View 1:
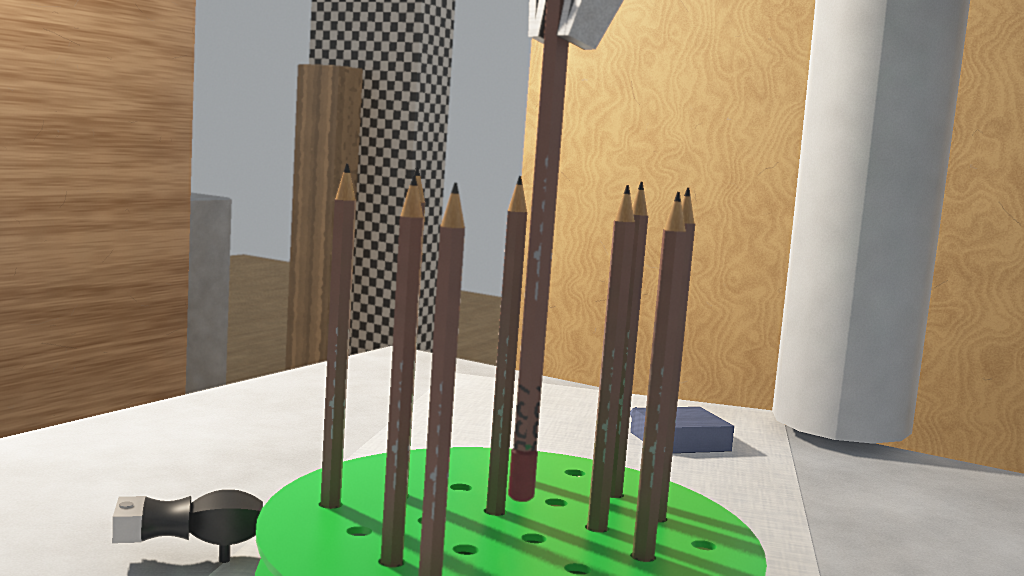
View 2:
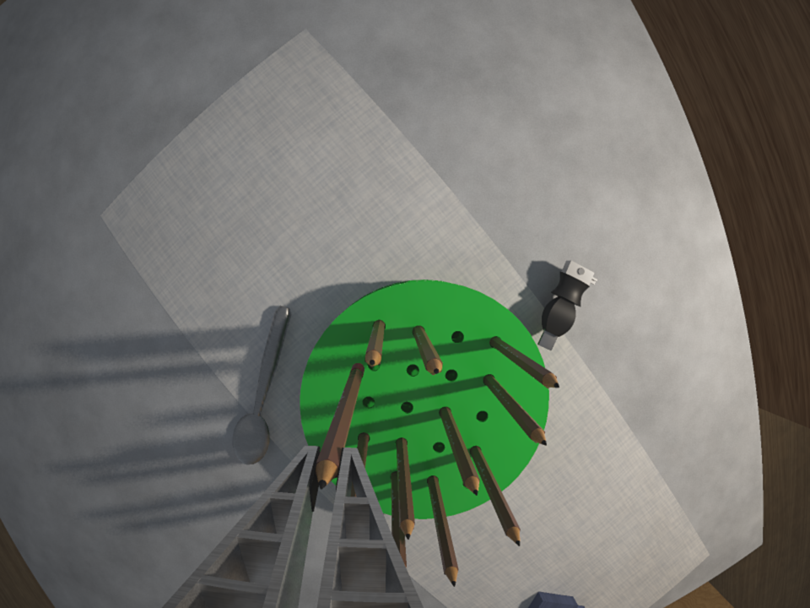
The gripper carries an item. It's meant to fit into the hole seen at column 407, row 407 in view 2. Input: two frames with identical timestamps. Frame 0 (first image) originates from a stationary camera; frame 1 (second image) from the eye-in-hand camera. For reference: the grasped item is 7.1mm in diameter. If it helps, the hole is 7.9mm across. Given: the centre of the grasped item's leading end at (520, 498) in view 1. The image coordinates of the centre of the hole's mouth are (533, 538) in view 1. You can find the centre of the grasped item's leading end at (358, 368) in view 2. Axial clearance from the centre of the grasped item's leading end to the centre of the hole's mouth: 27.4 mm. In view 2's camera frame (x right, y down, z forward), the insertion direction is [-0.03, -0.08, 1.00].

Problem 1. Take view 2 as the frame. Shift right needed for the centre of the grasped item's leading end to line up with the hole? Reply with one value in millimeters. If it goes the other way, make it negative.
+27.8
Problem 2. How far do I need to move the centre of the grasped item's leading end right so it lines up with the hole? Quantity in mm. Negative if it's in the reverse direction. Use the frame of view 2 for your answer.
+27.8
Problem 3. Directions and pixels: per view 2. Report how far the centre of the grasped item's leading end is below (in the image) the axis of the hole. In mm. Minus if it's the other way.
-30.9
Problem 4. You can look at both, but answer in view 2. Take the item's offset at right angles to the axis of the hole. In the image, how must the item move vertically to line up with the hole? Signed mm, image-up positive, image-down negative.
-30.9 mm
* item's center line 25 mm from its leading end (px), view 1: (528, 407)
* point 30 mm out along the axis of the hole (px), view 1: (541, 444)
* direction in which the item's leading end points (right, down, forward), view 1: [-0.07, 0.99, 0.15]
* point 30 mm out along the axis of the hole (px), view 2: (409, 423)
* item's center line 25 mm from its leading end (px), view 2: (354, 379)
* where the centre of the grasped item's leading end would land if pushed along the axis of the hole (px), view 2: (361, 359)
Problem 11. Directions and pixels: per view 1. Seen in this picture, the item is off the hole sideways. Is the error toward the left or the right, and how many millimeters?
Toward the left, 4.6 mm
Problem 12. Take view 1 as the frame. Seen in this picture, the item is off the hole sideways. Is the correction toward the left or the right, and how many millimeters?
Toward the right, 4.6 mm
